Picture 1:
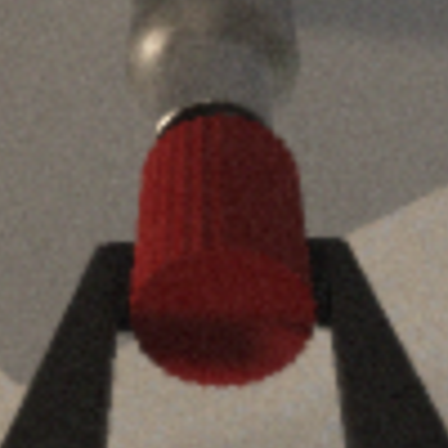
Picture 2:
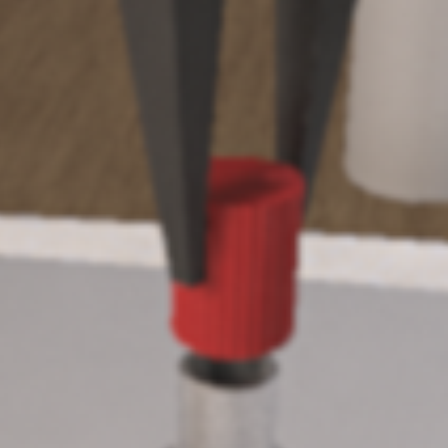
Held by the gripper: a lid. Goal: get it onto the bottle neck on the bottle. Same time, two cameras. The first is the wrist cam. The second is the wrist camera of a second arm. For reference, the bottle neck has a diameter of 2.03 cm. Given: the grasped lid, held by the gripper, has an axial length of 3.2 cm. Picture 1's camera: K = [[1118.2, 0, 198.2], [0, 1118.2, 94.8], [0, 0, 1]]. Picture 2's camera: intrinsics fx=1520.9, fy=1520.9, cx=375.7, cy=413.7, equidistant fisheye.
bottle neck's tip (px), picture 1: x=213, y=152
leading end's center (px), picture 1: x=220, y=181
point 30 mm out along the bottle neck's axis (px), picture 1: x=215, y=271
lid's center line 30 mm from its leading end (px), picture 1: x=222, y=310
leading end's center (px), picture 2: x=232, y=328
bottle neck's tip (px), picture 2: x=228, y=364
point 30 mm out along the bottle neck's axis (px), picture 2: x=233, y=229
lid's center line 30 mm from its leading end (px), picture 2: x=237, y=189
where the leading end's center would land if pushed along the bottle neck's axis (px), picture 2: x=231, y=363
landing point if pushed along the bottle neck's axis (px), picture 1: x=219, y=152
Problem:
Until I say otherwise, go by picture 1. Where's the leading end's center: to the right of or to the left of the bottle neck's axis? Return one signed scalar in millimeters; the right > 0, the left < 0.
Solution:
1.0
